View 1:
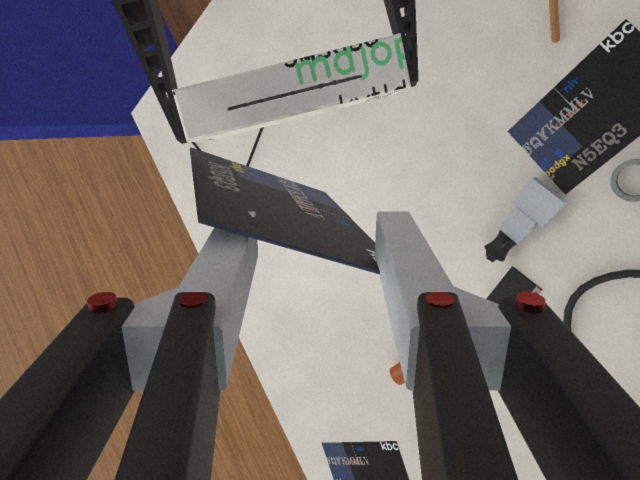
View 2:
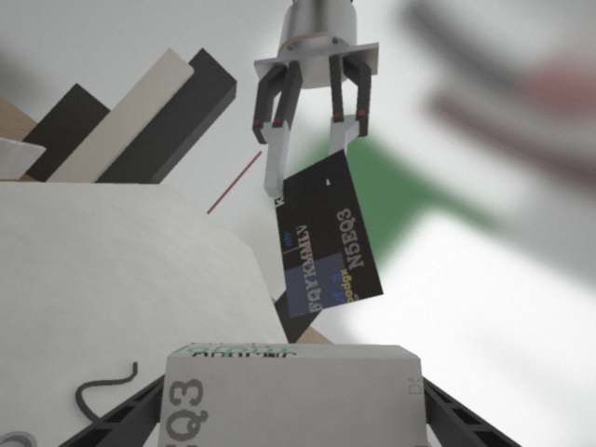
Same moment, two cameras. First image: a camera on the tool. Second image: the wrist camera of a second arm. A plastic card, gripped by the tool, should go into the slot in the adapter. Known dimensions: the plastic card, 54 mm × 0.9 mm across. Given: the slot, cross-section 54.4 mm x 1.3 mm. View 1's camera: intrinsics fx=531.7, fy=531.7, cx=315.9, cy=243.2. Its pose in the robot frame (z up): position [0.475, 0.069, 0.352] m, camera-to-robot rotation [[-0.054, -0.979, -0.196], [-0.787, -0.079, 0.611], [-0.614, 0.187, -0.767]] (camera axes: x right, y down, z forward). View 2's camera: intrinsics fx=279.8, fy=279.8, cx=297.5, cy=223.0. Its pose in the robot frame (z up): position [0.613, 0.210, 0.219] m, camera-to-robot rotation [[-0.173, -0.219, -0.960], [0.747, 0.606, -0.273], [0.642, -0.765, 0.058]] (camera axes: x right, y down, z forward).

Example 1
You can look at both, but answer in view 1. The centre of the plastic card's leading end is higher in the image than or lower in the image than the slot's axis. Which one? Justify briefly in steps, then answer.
Leading end at (260, 171), slot at (294, 92)
Gap along the axis ≈ 14.1 mm
Pushed straight in, it lands at (262, 169)
Its miss has a component of 76.9 px down in the image
Scale that way ≈ 2.57 px/mm
Offset = 76.9 / 2.57 = 29.9 mm
So: lower
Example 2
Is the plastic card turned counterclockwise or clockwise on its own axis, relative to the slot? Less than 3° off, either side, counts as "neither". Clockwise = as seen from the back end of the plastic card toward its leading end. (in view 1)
clockwise
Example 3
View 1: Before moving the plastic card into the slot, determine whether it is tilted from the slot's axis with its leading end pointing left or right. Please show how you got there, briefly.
Leading end at (260, 171)
50 mm back along its center line: (284, 209)
If it were straight, that would be at (248, 182)
The difference has a component of 35.0 px right
At about 3.48 px/mm, that's 35.0 / 3.48 = 10.1 mm
Its back end leans asin(10.1 / 50) = 12° that way, so its leading end points left
So: left
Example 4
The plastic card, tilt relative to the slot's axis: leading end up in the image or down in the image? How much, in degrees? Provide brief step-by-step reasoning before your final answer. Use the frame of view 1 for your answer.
Leading end at (260, 171)
50 mm back along its center line: (284, 209)
If it were straight, that would be at (248, 182)
The difference has a component of 27.9 px down in the image
At about 3.46 px/mm, that's 27.9 / 3.46 = 8.1 mm
Its back end leans asin(8.1 / 50) = 9° that way, so its leading end points up in the image
So: 9° up
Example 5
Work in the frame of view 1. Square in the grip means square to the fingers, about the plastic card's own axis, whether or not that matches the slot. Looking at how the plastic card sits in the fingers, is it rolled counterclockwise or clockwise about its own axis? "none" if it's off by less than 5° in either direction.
clockwise
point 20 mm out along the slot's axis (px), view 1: (294, 87)
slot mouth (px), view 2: (293, 347)
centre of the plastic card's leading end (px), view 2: (333, 306)
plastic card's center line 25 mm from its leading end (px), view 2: (323, 260)
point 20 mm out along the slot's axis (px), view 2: (294, 296)
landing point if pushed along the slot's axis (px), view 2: (333, 336)
